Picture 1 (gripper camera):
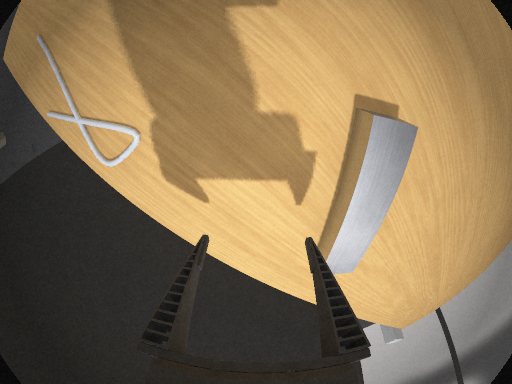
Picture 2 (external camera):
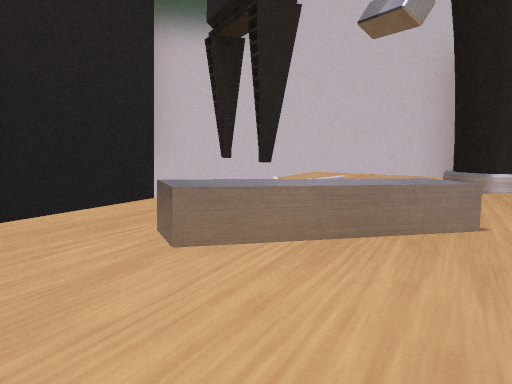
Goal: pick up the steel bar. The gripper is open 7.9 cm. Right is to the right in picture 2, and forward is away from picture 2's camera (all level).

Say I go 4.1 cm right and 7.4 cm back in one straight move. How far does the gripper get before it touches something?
All the way
